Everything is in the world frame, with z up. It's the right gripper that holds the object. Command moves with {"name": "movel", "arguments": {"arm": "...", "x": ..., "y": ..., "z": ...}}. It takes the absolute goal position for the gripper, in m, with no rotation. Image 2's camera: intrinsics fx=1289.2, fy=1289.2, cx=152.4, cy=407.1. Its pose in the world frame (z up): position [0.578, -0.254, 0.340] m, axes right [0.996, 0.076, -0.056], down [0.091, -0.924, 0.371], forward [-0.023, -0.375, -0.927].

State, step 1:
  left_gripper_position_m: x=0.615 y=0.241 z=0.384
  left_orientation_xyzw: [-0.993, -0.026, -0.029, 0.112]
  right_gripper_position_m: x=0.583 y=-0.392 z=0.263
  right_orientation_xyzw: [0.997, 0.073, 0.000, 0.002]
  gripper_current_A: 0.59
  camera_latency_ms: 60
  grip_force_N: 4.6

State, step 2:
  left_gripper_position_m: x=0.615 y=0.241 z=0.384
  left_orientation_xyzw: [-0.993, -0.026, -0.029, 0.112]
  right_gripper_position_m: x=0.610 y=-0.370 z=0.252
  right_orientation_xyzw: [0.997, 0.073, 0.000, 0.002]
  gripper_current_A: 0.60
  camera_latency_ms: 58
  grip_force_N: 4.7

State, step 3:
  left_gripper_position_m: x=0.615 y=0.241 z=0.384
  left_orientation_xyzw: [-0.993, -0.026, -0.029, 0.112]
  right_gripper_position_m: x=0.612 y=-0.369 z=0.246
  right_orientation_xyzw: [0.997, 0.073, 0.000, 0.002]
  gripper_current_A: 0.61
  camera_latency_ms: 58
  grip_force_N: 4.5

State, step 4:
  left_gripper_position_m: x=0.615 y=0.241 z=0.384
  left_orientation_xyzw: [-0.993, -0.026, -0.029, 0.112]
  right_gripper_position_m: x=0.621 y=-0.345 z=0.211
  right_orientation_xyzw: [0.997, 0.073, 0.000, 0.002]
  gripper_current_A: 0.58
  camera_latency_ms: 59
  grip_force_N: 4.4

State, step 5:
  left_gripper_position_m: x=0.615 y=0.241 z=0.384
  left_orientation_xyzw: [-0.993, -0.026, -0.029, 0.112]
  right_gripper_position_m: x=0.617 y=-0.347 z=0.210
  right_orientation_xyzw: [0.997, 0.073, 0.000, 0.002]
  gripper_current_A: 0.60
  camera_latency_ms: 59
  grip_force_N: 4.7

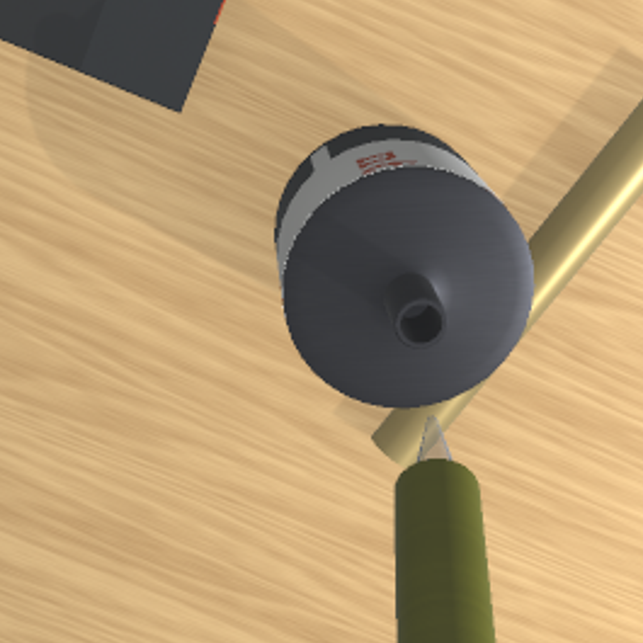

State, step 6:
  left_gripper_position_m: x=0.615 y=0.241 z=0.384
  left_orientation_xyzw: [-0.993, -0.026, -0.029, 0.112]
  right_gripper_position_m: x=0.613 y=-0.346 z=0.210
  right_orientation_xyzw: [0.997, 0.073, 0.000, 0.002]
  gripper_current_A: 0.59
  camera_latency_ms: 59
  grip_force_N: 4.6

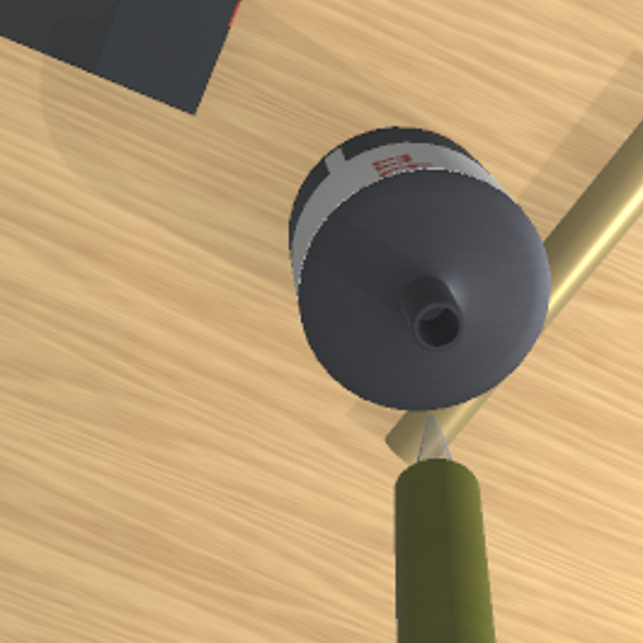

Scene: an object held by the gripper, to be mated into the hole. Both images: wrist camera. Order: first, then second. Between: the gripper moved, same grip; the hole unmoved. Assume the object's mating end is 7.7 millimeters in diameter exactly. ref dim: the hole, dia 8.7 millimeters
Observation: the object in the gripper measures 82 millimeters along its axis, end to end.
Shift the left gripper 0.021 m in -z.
{"name": "movel", "arguments": {"arm": "left", "x": 0.615, "y": 0.241, "z": 0.363}}
